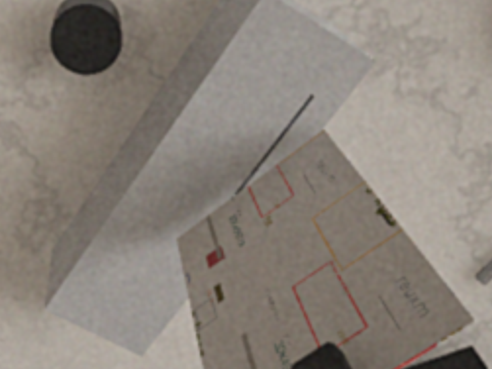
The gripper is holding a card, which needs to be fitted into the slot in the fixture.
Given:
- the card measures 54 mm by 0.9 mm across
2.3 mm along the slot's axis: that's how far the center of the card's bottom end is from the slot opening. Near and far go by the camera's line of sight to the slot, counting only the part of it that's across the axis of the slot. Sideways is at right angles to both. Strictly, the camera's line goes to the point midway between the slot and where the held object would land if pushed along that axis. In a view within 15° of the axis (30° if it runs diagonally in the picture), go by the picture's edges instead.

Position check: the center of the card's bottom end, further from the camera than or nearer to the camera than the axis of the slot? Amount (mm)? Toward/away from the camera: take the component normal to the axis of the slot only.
further, 3.1 mm

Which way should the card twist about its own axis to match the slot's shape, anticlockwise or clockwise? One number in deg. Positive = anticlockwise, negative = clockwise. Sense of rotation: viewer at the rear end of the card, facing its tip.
17

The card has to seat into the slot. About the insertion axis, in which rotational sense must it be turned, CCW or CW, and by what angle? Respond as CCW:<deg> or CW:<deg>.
CCW:17

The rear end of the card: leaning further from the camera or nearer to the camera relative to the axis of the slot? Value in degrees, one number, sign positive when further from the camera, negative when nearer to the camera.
0

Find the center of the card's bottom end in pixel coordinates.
(248,186)

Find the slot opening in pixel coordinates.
(255,169)

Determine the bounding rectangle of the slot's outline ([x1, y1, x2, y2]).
[203, 97, 312, 235]

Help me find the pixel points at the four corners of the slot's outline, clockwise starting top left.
(308,97), (312,99), (207,235), (203,233)

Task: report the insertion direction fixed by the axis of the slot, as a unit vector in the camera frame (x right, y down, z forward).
[0.01, -0.41, 0.91]

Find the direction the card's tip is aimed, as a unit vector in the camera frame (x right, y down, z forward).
[0.00, -0.40, 0.91]

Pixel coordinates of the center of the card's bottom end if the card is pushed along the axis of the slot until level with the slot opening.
(246,182)

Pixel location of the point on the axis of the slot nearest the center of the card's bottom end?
(257,173)
